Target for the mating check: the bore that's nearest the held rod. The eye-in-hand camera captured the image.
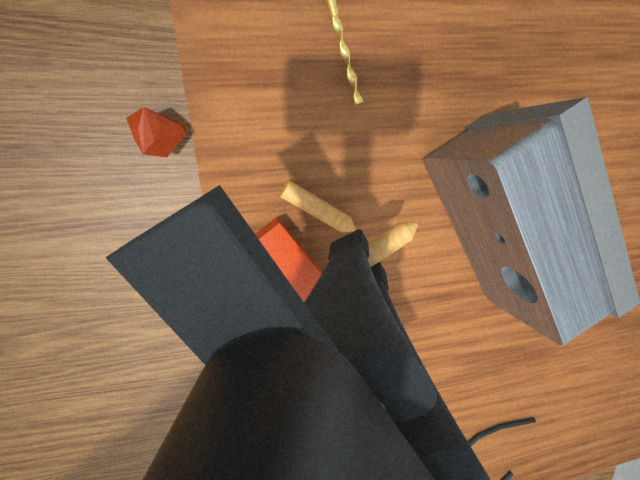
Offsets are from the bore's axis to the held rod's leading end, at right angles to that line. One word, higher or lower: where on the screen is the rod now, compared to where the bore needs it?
higher

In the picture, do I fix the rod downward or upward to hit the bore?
Fix it downward in the picture.

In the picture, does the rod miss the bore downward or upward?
It misses upward in the picture.
